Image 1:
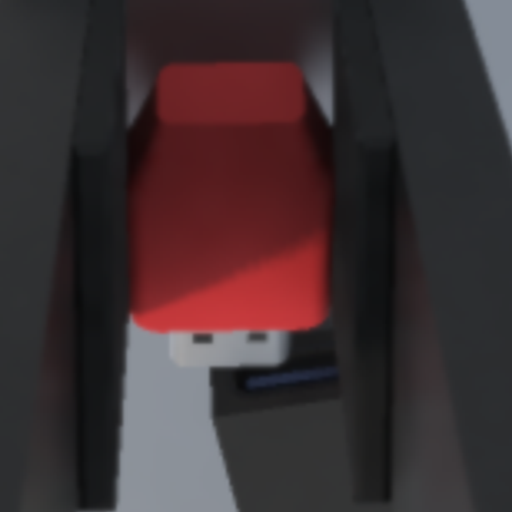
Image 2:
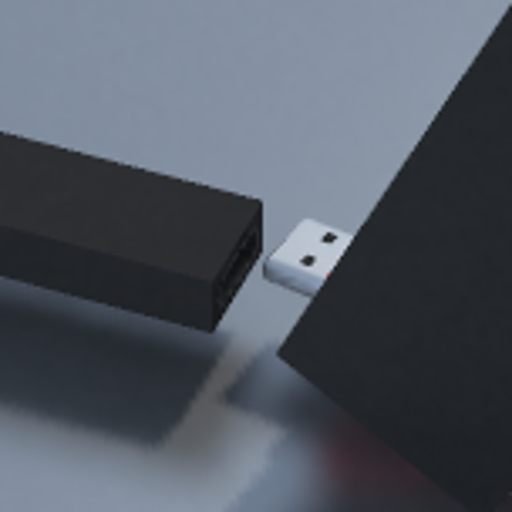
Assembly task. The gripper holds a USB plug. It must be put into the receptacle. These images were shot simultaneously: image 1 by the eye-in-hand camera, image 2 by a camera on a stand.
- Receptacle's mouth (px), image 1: (292,369)
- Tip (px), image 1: (229,353)
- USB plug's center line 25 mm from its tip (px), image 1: (230,105)
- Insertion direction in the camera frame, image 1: [0.12, 0.79, 0.59]
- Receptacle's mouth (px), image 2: (237,266)
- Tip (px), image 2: (285,247)
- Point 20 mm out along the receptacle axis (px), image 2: (456,325)
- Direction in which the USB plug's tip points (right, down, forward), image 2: [-0.88, -0.36, 0.31]
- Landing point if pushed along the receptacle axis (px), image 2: (254,239)
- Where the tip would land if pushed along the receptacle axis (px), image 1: (236,377)
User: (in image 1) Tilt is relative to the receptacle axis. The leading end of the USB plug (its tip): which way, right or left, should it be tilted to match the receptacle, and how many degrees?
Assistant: Right, 9°
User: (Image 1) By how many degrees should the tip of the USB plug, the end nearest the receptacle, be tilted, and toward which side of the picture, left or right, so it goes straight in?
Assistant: 9° to the right
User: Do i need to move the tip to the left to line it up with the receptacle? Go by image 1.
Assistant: No
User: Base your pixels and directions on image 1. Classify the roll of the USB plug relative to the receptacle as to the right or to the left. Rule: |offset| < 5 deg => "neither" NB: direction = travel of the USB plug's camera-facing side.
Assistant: neither
